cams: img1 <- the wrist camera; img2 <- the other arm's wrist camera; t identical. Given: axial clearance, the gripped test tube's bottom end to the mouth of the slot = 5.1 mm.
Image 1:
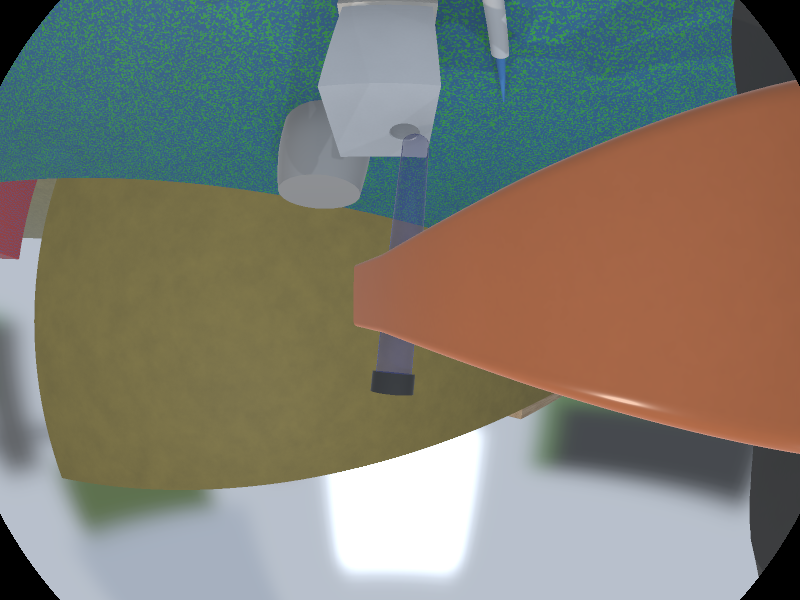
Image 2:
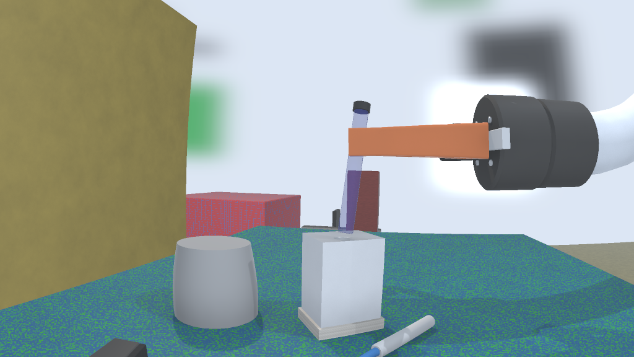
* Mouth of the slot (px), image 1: (404, 132)
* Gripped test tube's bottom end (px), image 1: (415, 141)
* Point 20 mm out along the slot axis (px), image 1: (403, 168)
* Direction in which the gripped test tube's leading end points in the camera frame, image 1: [0.09, -0.97, 0.22]
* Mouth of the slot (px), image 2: (342, 238)
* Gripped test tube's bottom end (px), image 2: (345, 232)
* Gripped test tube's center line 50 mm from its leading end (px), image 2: (354, 169)
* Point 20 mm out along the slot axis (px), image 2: (343, 213)
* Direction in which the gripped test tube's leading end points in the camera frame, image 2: [-0.14, 0.98, -0.12]
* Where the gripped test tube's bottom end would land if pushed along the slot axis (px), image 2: (345, 239)
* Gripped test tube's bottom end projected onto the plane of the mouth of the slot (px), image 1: (415, 133)
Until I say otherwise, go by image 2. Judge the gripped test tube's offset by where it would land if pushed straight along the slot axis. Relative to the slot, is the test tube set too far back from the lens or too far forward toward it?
Too far forward toward the lens, 4.8 mm.
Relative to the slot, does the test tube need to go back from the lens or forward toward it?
Back from the lens, 4.8 mm.
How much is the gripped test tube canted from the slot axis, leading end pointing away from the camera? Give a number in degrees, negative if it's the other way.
-8
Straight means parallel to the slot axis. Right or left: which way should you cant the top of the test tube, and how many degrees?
Left, 6 degrees
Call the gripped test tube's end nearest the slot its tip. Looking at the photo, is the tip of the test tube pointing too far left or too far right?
It's pointing too far left.
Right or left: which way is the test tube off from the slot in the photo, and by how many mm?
Right, 2.1 mm
